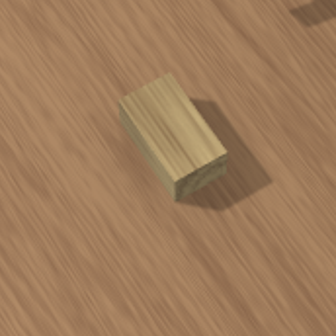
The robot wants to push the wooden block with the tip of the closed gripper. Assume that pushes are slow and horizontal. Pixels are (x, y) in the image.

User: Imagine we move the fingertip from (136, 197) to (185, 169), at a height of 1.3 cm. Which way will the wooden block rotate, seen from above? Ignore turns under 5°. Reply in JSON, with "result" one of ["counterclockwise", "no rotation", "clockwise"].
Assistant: {"result": "counterclockwise"}
